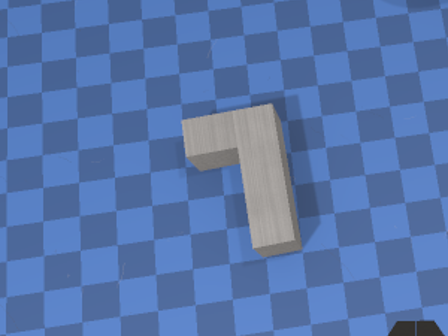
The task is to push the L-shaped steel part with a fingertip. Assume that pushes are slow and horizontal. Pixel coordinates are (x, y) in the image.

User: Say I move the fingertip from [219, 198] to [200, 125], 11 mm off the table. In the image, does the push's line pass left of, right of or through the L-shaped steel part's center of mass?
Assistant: Left of it

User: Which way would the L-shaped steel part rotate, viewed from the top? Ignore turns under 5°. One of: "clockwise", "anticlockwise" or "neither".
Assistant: clockwise
